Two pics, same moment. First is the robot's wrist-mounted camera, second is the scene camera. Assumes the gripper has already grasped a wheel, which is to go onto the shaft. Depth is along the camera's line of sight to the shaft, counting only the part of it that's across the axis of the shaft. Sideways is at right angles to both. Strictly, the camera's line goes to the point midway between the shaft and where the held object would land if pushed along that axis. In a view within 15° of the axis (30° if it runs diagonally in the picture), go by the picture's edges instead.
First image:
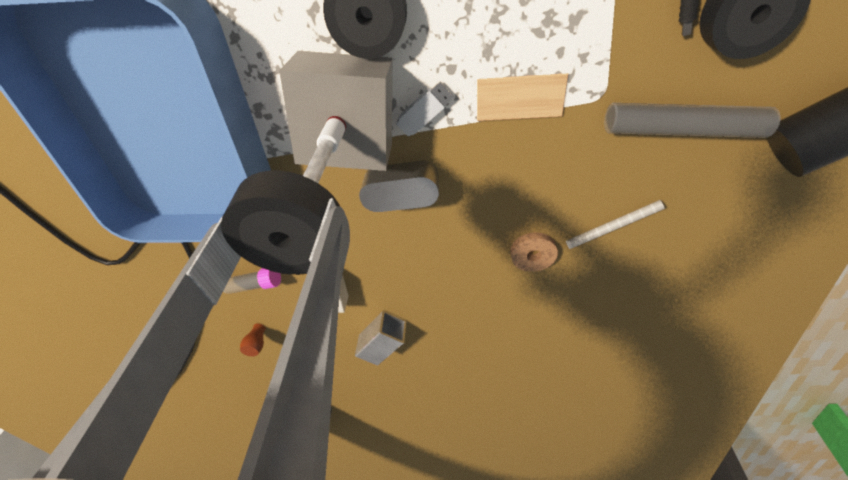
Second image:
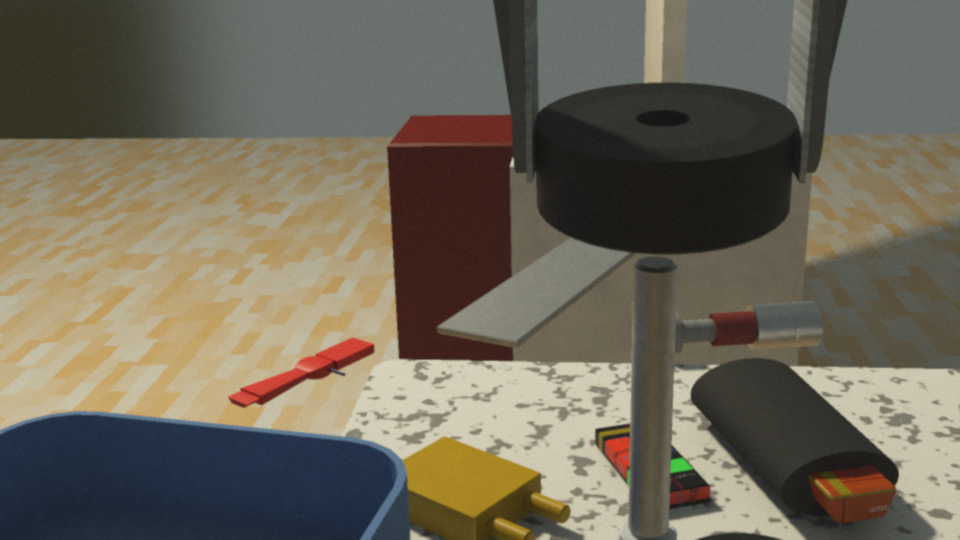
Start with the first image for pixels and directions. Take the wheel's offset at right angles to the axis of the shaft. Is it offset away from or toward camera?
Toward
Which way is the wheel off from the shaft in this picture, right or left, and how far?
Left, 2 mm
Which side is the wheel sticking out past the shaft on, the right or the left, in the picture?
left
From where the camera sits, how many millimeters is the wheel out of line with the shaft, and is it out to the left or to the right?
2 mm, to the left
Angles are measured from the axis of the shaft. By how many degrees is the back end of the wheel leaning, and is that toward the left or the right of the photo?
3.8°, toward the right.
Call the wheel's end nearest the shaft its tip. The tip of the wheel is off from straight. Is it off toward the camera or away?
toward
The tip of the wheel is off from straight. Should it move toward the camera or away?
away
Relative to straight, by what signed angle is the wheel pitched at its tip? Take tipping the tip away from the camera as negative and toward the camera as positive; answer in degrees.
+5.1°
